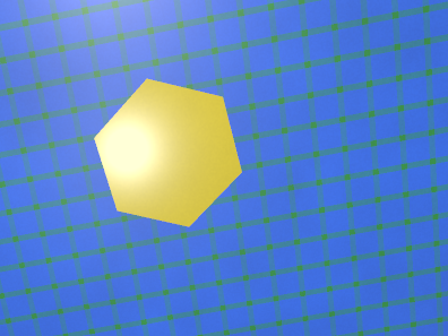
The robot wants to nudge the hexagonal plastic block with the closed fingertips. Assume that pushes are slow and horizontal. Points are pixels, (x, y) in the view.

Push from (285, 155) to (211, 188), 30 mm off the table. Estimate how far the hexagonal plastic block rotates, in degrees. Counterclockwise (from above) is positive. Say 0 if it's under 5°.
-28

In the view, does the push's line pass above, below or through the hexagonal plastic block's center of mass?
Below it
